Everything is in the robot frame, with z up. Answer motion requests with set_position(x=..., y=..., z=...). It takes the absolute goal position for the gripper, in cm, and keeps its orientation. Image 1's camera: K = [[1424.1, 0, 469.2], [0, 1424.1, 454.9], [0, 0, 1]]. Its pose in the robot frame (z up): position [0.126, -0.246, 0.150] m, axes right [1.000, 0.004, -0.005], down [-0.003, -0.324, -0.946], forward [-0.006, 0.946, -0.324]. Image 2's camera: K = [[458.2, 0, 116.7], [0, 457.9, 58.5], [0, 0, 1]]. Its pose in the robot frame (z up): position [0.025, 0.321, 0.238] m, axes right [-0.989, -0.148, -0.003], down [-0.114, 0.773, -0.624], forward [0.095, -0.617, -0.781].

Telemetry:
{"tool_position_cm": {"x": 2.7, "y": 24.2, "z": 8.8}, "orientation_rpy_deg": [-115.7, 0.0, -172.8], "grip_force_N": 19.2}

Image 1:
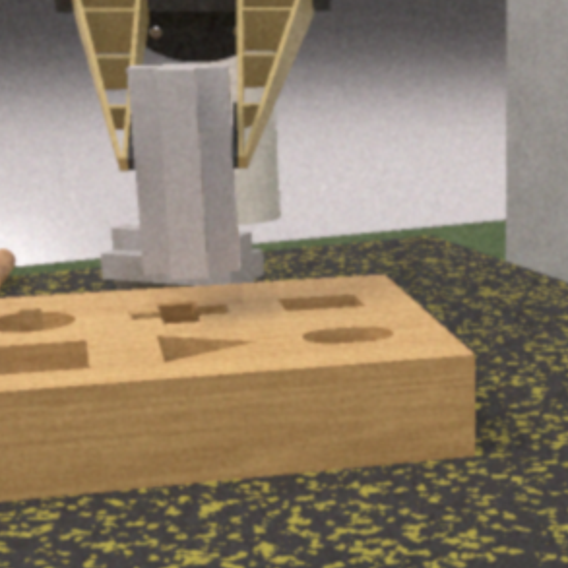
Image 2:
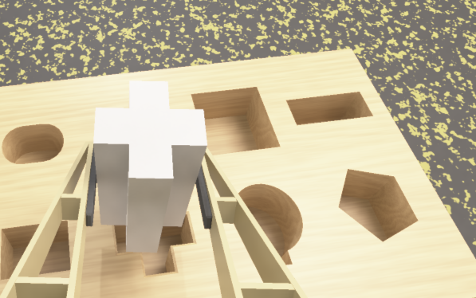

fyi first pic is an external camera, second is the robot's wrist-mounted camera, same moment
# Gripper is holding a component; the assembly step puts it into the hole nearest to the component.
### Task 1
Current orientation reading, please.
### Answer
[-115.7, 0.0, -172.8]
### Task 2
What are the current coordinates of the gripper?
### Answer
{"x": 2.7, "y": 24.2, "z": 8.8}
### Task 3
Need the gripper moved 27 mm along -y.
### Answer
set_position(x=2.7, y=21.5, z=8.8)
